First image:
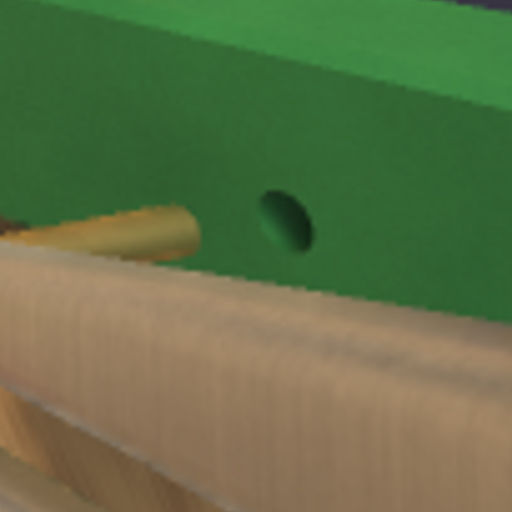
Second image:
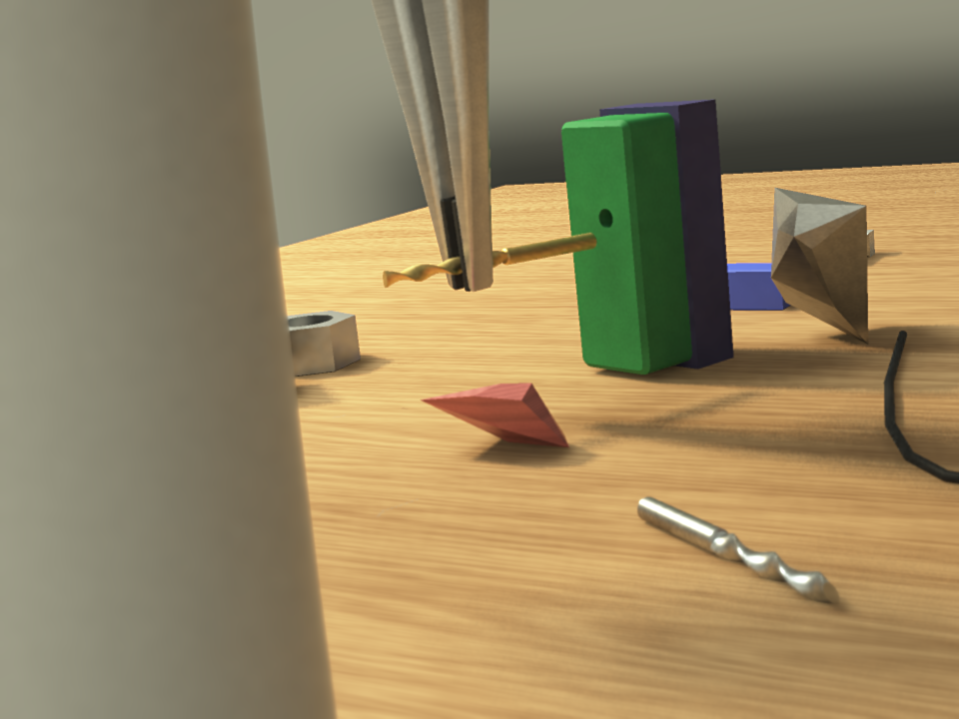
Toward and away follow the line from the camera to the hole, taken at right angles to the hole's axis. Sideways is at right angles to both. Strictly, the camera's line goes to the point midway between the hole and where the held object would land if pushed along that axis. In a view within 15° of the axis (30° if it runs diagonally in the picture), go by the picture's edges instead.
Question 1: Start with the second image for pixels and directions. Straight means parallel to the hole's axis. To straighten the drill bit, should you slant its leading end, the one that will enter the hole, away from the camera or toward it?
away

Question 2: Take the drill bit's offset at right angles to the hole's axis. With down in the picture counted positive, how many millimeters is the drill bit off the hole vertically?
5.8 mm

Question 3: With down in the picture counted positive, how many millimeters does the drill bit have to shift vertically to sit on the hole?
-5.8 mm

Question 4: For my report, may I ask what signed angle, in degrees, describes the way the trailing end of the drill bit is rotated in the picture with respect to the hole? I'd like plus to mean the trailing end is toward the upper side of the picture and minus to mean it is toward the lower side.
+2°

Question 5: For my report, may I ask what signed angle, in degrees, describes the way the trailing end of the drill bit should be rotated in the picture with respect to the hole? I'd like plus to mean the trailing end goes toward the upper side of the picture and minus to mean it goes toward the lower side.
-2°

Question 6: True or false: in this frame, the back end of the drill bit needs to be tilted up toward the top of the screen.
False
